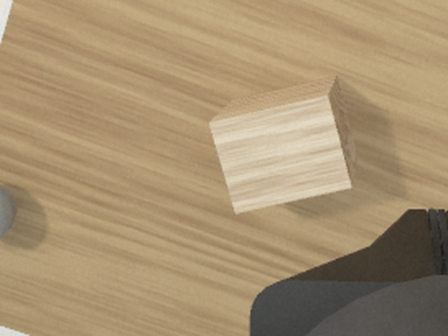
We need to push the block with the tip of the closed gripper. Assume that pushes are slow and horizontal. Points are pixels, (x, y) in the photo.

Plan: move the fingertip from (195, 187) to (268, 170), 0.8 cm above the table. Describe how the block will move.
It slides, and turns counterclockwise by about 25° (seen from above).
